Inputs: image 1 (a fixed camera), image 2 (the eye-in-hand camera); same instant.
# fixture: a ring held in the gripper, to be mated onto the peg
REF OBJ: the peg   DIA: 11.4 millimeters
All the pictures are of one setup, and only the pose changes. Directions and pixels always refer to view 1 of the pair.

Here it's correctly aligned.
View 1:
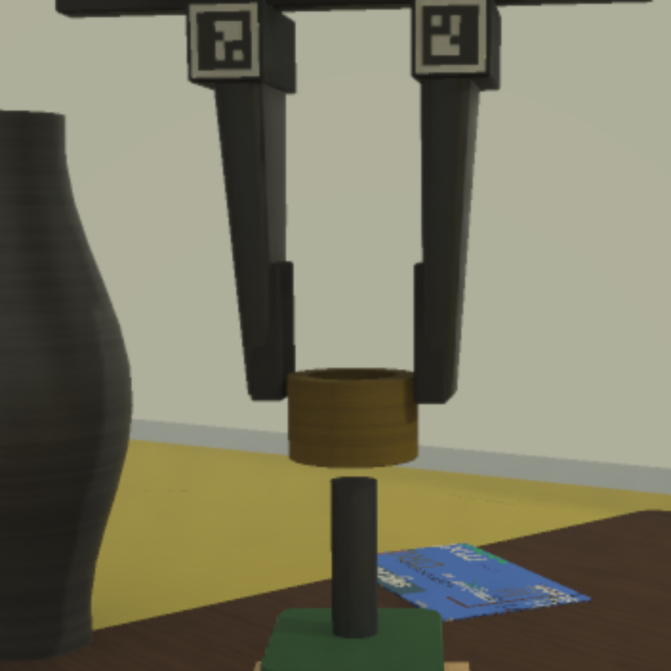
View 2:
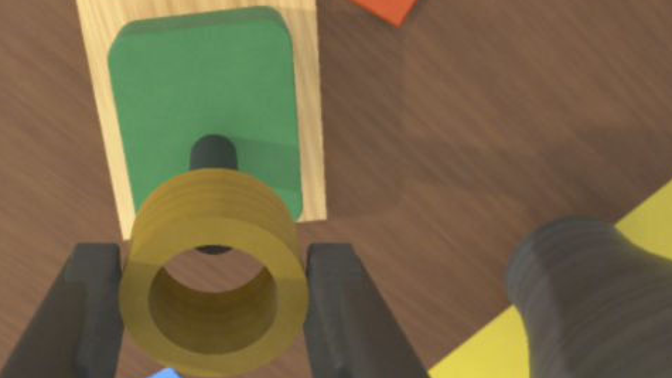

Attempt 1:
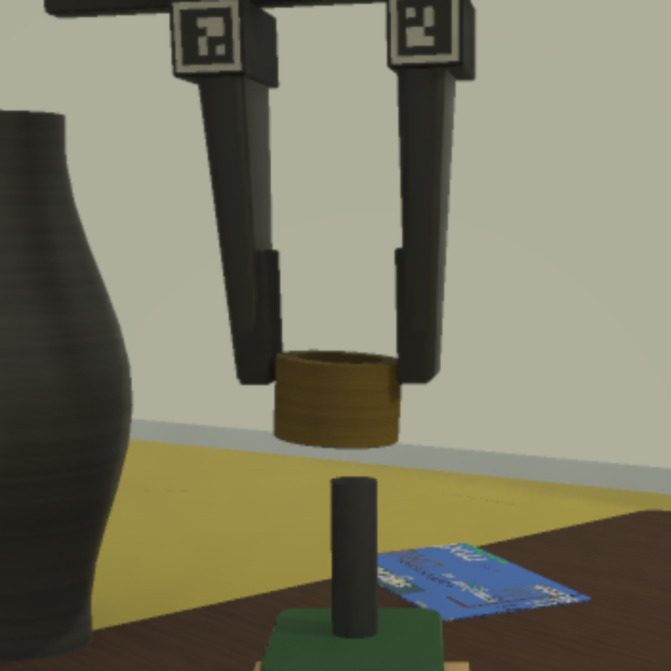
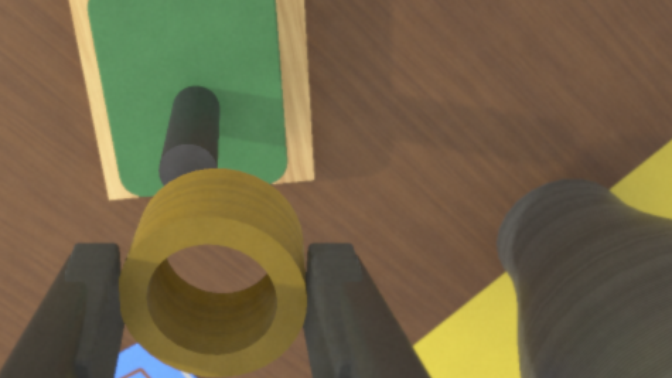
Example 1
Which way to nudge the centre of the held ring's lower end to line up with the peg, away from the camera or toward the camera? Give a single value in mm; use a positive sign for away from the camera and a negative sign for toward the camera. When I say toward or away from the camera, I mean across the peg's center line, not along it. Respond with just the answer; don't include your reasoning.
-12
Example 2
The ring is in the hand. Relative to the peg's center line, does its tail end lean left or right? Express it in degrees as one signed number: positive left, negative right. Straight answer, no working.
-3
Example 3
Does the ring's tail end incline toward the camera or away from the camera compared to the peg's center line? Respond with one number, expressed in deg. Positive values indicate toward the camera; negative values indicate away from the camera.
1
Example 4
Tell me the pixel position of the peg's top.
(353, 480)
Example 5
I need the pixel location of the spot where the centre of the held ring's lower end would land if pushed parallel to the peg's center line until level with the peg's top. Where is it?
(336, 471)
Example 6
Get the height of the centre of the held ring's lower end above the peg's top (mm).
9

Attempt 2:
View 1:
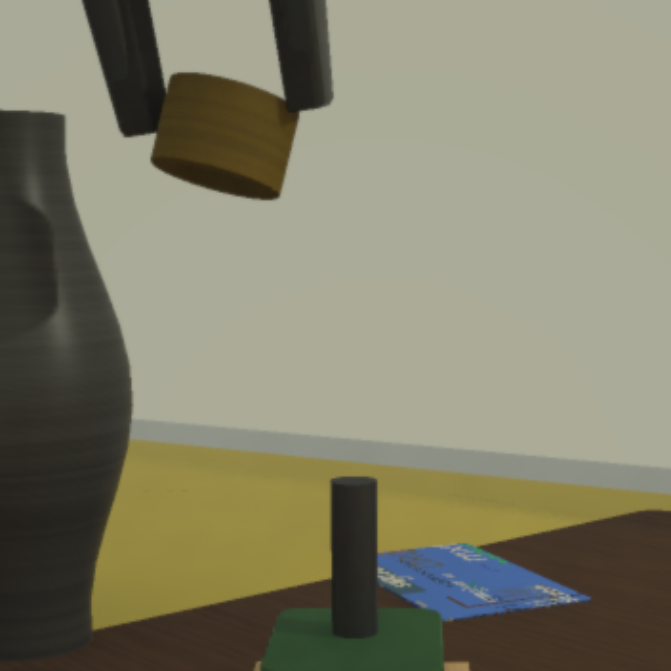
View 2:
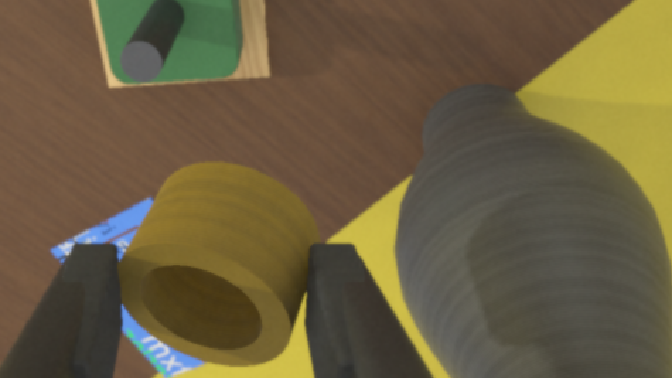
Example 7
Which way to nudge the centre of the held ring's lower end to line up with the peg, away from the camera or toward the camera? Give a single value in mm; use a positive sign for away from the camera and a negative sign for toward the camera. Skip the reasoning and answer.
-9
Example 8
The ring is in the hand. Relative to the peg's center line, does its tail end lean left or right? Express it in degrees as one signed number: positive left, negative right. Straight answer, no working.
-15
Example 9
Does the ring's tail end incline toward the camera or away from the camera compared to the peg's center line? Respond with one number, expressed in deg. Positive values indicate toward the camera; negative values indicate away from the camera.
-9
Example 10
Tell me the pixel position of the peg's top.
(353, 480)
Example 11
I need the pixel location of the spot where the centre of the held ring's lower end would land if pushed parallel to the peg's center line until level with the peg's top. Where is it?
(224, 475)
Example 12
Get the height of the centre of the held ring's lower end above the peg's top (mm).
71

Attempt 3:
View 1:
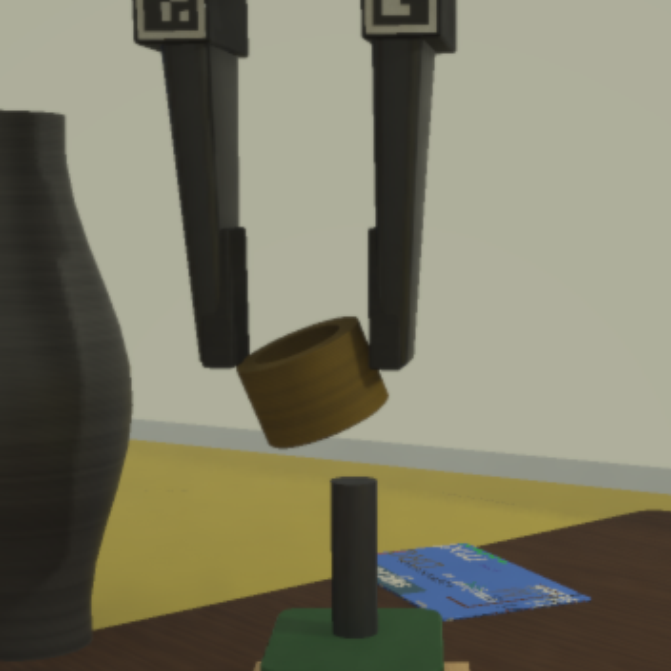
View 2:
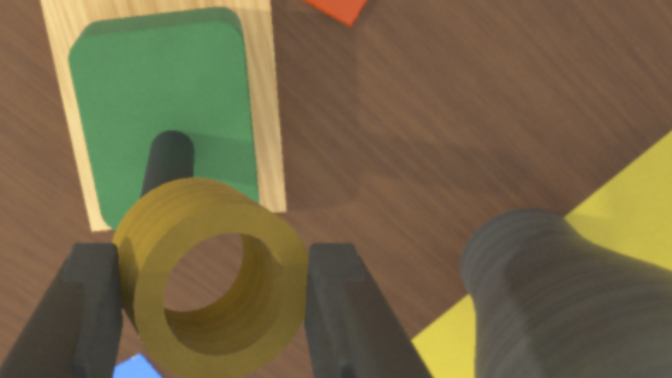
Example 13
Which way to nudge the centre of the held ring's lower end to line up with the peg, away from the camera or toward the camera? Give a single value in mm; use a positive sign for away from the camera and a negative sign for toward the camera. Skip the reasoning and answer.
-1
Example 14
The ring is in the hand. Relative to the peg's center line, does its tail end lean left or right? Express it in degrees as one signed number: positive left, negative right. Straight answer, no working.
21
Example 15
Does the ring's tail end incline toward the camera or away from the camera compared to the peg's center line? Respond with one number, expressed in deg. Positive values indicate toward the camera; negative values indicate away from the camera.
8
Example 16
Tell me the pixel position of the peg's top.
(353, 480)
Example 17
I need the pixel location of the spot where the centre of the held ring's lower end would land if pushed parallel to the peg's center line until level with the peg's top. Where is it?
(329, 479)
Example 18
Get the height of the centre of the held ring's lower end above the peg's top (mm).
15
